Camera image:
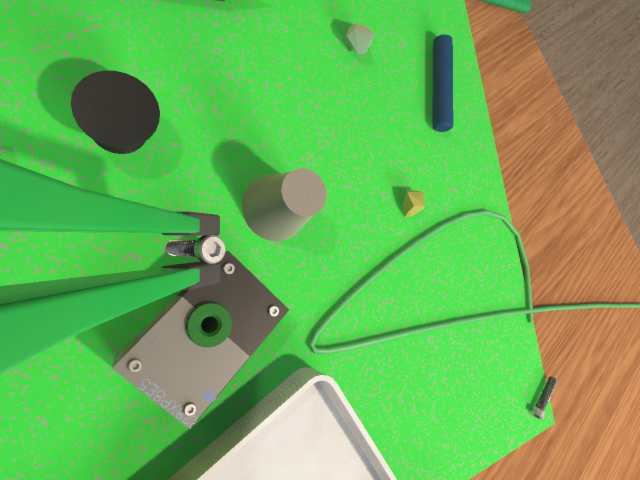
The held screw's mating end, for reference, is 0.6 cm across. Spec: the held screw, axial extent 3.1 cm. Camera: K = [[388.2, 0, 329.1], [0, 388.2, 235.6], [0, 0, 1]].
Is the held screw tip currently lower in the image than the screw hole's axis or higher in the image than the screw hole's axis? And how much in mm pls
Higher, 30.2 mm
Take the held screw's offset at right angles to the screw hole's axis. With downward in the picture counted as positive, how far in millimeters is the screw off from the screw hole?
-30.2 mm
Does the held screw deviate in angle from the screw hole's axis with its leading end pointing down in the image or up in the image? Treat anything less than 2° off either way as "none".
Up
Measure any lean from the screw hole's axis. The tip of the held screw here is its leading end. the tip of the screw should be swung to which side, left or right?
right
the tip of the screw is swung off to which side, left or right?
left
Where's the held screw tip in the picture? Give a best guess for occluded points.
(172, 247)
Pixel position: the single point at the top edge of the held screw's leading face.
(173, 239)
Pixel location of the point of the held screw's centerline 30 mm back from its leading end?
(212, 249)
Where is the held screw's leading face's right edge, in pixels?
(179, 247)
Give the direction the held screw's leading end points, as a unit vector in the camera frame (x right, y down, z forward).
[-0.71, 0.00, 0.70]
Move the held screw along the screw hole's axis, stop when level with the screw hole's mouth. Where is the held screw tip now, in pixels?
(170, 249)
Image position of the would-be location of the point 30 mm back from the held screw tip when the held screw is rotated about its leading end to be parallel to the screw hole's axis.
(181, 239)
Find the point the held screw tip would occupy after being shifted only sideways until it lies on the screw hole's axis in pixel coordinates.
(214, 327)
